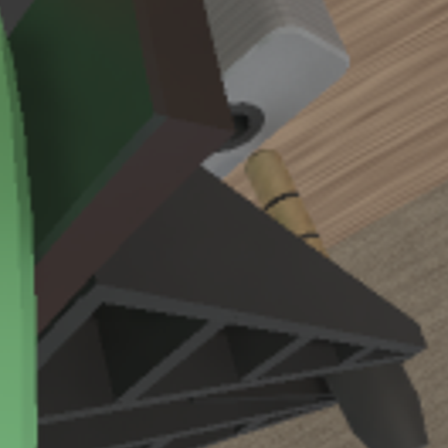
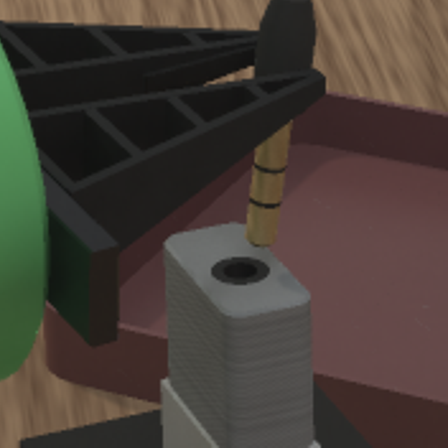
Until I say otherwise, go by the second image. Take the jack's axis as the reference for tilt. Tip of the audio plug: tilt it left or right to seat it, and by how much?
Right by 8°
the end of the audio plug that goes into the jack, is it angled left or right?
left
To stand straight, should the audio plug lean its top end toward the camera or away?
toward
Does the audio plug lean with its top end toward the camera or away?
away
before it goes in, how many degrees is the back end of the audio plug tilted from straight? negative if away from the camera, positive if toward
-2°
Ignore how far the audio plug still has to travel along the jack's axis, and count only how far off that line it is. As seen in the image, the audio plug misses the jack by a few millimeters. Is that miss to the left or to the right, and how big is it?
To the right, 4.1 mm
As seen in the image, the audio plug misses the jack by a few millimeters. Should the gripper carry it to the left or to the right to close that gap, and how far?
To the left, 4.1 mm
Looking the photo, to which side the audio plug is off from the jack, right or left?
Right
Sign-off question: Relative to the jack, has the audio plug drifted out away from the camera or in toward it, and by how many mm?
Out away from the camera, 2.2 mm
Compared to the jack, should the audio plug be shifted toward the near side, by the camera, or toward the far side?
Toward the near side, 2.2 mm.
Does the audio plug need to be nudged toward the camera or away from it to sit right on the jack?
Toward it
